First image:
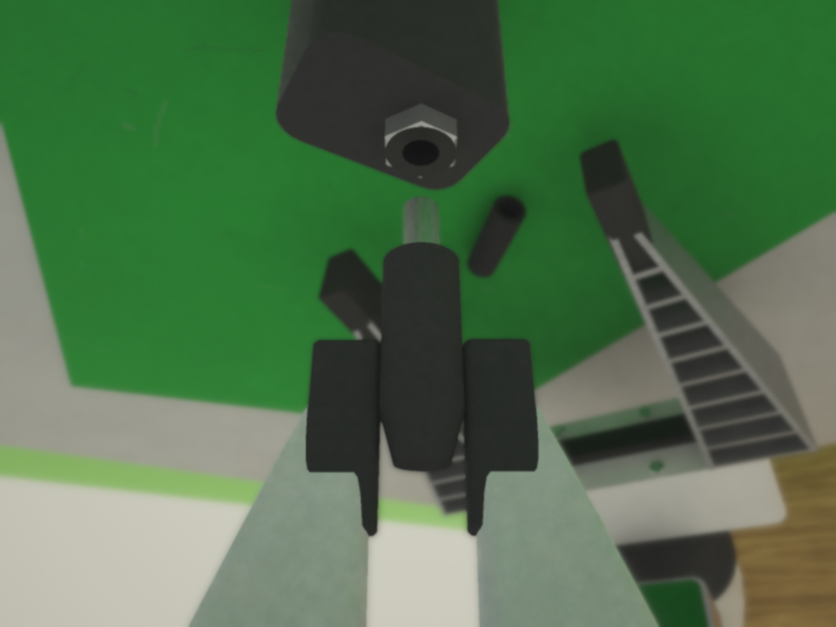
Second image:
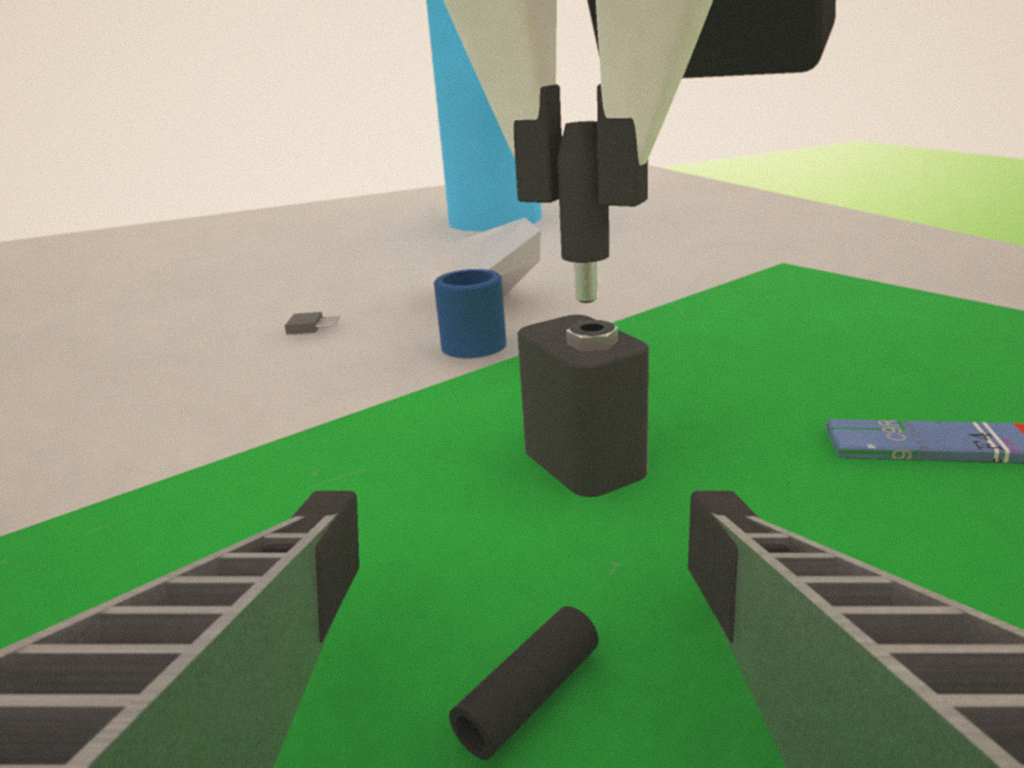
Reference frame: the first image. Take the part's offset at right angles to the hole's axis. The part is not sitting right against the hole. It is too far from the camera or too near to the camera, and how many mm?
Too far from the camera, by 2.8 mm.
